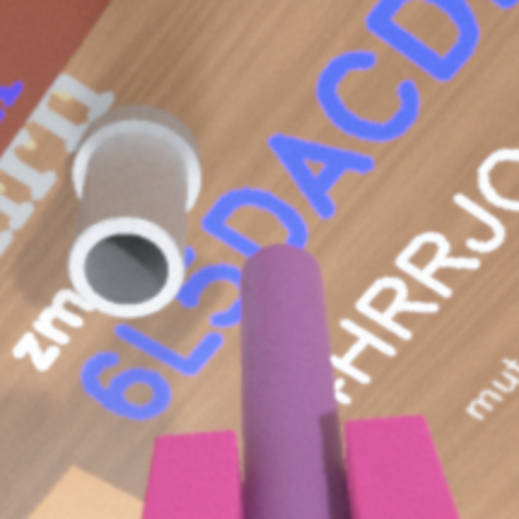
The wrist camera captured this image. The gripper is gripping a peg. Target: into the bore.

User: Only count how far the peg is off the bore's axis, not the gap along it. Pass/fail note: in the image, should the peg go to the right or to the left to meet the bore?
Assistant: To the left

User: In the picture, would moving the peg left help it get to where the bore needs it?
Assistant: Yes

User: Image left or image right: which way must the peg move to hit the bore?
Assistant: Image left
